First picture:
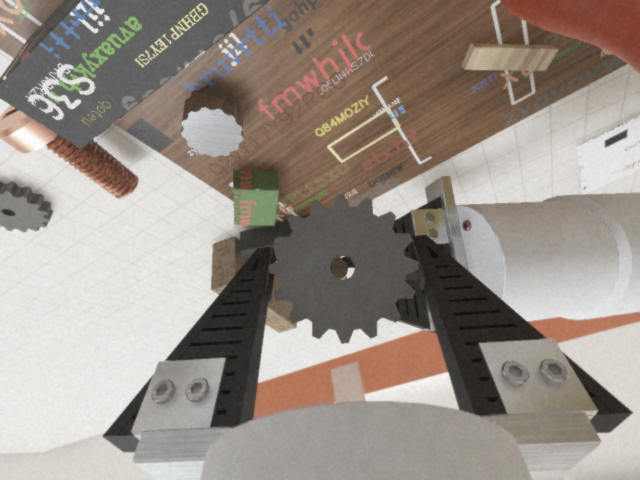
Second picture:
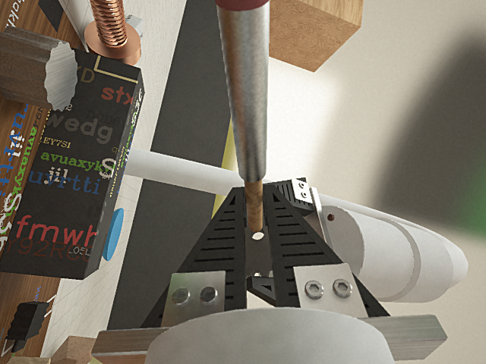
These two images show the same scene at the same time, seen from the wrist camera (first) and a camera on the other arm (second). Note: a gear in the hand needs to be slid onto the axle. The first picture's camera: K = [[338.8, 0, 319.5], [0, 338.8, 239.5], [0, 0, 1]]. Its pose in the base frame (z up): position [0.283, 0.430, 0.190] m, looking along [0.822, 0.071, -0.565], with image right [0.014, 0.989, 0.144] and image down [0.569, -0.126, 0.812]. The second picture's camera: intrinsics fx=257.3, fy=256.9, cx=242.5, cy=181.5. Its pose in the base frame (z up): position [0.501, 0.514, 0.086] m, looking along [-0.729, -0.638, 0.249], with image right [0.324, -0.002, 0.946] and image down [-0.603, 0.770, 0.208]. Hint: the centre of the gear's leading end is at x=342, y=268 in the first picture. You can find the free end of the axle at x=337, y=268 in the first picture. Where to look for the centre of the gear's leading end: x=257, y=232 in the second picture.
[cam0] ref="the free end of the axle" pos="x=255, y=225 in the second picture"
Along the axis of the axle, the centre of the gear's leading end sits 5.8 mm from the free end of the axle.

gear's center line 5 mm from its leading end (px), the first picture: x=342, y=267
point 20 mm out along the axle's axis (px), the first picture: x=338, y=260
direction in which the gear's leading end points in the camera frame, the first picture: [0.07, 0.11, 0.99]
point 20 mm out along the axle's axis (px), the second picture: x=256, y=239
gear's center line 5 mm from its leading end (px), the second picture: x=258, y=235
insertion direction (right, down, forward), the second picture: [-0.06, -0.57, -0.82]
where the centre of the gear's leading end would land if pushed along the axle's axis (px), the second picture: x=257, y=228
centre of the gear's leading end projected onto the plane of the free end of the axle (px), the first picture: x=342, y=269
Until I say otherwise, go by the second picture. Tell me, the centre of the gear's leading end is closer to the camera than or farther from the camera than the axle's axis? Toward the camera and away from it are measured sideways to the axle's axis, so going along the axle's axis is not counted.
closer
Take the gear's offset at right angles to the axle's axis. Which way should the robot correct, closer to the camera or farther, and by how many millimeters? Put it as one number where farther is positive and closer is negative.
+1.6 mm
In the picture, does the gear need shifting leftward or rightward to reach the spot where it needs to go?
It needs shifting leftward.
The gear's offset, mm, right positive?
0.7 mm
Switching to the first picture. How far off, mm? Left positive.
-1.7 mm
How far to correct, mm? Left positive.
1.7 mm
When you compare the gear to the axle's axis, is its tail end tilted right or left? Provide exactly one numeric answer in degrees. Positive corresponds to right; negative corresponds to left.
-2
